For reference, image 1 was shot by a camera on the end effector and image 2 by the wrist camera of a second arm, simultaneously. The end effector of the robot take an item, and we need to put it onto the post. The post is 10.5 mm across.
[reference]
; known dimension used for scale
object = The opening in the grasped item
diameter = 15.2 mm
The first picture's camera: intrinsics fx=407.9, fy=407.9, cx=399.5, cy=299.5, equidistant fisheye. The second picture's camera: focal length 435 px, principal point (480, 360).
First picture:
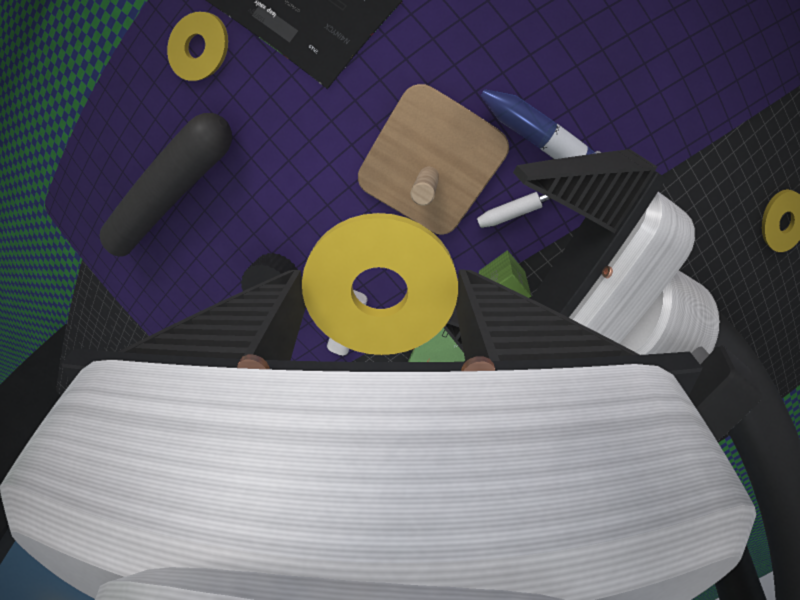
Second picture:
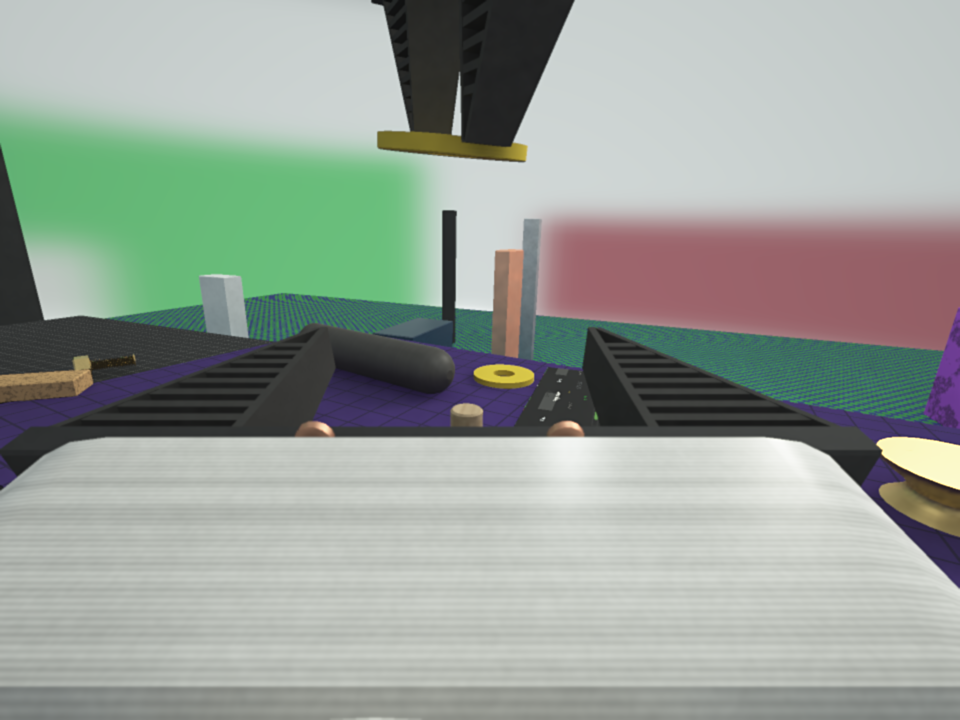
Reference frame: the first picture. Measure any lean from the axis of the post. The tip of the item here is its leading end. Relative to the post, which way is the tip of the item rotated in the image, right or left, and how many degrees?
Left, 8 degrees

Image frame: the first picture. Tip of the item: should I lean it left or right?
Right.

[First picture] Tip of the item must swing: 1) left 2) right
2

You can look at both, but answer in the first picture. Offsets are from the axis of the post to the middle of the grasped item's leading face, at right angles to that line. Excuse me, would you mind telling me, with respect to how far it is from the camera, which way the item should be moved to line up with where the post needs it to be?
Nearer the camera

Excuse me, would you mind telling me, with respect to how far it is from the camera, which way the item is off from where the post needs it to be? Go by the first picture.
Too far from the camera

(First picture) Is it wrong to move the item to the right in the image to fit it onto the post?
No

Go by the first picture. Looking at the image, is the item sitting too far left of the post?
Yes

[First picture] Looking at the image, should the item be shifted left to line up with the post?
No
